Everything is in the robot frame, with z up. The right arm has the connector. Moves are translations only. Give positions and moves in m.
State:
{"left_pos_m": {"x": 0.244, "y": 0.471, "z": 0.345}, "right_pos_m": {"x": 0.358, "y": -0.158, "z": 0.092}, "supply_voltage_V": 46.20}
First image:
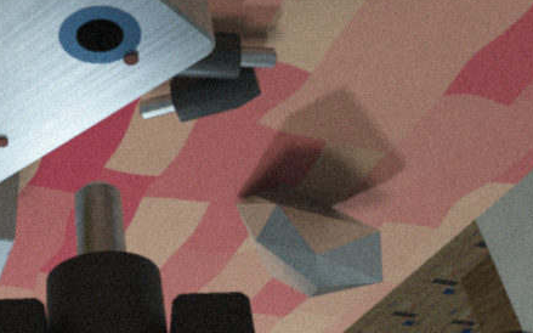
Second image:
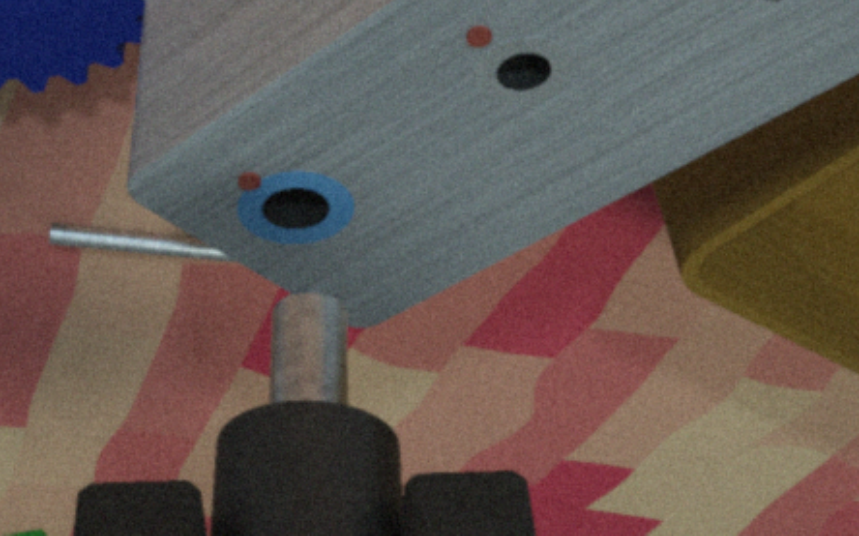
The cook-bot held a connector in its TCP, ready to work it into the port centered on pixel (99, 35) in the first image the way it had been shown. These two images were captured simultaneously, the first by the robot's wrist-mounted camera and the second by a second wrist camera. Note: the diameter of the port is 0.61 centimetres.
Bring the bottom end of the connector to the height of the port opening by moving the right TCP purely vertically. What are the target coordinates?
{"x": 0.358, "y": -0.158, "z": 0.076}

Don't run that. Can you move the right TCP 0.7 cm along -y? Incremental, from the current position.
{"x": 0.000, "y": -0.007, "z": 0.000}

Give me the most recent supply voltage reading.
46.20 V
